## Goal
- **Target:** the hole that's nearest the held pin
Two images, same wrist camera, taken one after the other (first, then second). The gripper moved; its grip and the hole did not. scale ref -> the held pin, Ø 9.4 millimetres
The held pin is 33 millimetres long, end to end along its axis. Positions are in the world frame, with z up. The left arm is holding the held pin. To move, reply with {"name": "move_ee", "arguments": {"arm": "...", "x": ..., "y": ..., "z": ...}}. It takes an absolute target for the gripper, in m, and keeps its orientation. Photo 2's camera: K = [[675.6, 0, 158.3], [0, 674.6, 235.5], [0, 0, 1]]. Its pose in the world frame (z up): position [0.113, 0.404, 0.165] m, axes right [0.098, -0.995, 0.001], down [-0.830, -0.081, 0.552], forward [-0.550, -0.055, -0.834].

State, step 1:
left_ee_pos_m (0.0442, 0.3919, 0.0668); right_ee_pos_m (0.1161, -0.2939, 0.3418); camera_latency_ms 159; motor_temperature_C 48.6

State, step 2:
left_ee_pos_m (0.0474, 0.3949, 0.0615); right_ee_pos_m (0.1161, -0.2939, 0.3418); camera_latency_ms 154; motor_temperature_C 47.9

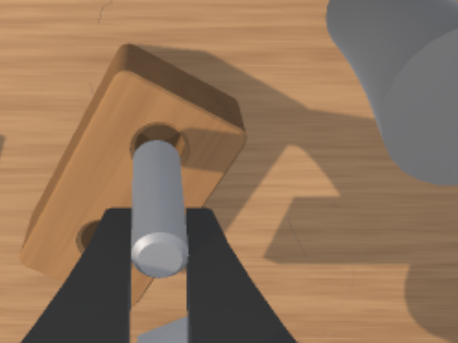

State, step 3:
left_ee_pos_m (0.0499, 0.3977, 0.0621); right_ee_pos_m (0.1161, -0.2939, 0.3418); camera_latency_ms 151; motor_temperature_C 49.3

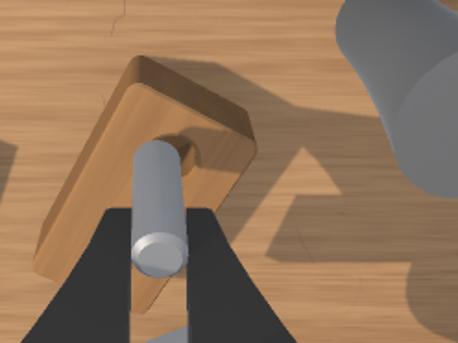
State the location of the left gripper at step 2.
(0.0474, 0.3949, 0.0615)
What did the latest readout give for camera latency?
151 ms
